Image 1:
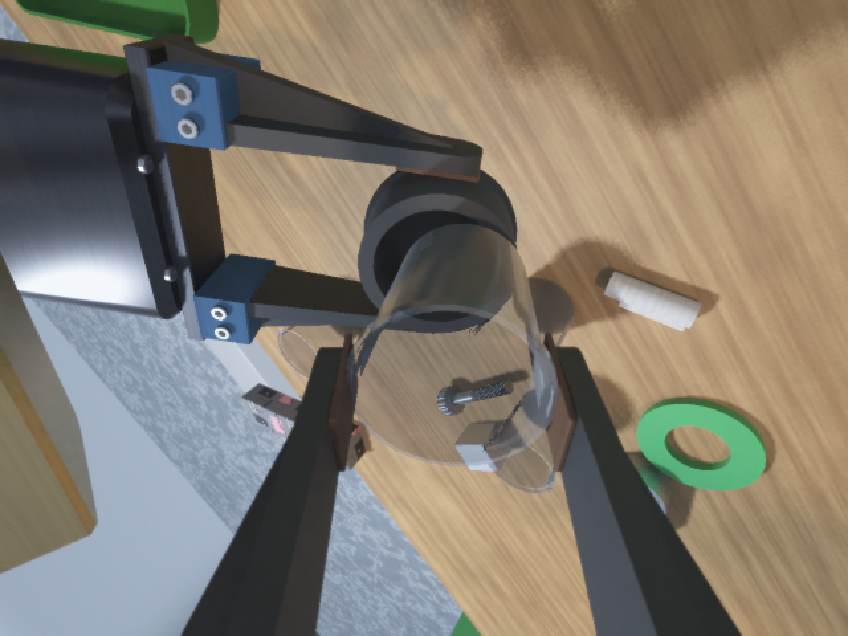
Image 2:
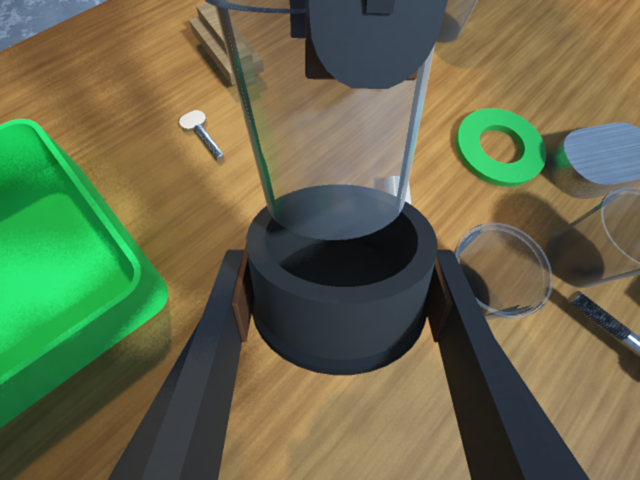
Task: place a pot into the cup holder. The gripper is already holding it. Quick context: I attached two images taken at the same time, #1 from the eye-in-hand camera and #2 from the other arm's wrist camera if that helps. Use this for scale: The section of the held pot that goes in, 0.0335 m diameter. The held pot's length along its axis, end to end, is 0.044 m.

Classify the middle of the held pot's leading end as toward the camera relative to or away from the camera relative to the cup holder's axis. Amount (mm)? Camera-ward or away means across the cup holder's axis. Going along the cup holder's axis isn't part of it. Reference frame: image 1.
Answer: Toward, 0.5 mm
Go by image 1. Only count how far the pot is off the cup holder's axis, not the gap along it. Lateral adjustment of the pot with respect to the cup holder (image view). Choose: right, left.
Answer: Left
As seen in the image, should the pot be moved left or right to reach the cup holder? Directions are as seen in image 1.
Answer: Left
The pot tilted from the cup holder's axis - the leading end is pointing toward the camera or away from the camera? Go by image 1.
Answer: Away
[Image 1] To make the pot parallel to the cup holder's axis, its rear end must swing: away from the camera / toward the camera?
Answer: Away
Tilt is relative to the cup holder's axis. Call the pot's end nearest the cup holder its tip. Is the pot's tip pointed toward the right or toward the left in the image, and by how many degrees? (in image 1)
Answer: Toward the right, 4°
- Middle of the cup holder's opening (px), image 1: (437, 270)
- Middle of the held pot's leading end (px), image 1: (462, 282)
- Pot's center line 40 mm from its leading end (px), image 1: (450, 381)
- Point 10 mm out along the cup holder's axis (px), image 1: (436, 290)
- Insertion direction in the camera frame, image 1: [0.05, -0.59, 0.81]
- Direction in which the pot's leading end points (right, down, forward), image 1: [0.12, -0.54, 0.83]
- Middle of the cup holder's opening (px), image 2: (341, 231)
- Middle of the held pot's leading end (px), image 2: (335, 192)
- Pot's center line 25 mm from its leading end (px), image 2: (331, 88)
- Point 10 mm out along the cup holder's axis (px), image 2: (342, 196)
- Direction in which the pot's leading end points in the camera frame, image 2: [0.05, 0.73, 0.68]
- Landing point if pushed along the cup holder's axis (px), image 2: (334, 215)
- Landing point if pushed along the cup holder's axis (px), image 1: (462, 269)
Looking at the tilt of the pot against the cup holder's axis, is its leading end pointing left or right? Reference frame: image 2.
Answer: Right
